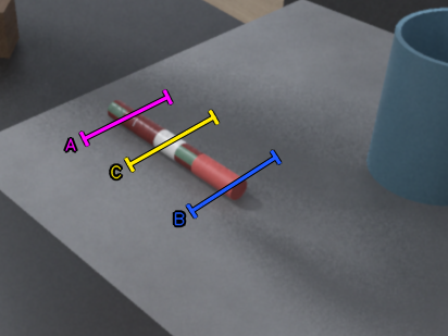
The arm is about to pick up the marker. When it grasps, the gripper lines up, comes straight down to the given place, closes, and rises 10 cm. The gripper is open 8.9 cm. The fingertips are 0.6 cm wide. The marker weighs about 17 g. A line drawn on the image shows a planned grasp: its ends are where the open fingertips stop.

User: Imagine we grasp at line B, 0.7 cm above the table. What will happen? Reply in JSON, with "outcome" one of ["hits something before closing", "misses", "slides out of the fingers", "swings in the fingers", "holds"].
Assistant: {"outcome": "holds"}
